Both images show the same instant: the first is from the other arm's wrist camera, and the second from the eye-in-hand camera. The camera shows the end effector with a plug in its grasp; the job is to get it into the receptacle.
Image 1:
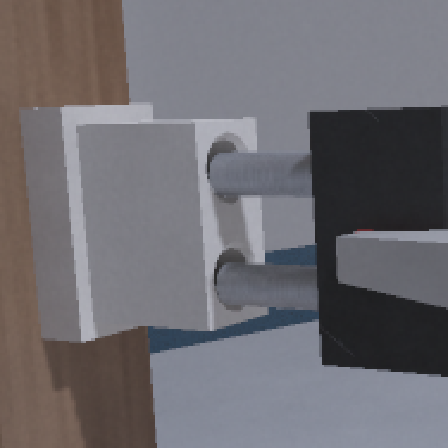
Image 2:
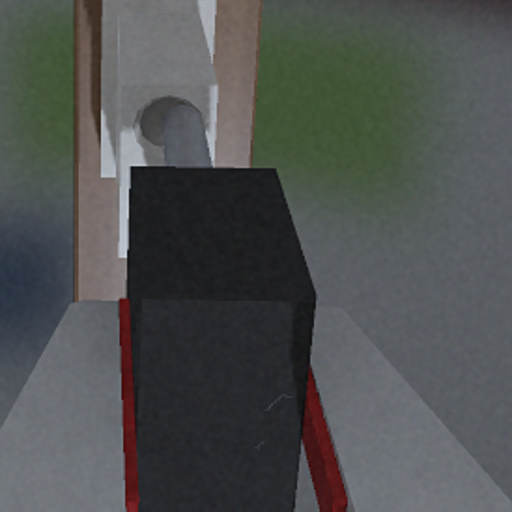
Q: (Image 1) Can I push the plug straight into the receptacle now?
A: No. Move the plug 0.7 mm up in the image and 1.3 mm away from the camera. Then guide it straight in.

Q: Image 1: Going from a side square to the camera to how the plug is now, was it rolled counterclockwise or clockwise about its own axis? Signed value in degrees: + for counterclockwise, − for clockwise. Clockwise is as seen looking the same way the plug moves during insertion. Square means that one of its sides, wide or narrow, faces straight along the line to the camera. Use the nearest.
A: 7
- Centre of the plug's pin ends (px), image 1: (226, 229)
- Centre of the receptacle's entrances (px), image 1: (233, 222)
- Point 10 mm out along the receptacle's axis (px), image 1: (307, 224)
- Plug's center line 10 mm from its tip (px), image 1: (301, 231)
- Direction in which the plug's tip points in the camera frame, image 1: [-0.88, -0.04, 0.47]
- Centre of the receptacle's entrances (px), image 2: (166, 174)
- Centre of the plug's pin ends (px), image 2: (179, 171)
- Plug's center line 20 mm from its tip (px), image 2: (201, 315)
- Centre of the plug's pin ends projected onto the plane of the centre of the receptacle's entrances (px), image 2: (179, 170)
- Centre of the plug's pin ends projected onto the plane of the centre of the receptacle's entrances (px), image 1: (225, 229)
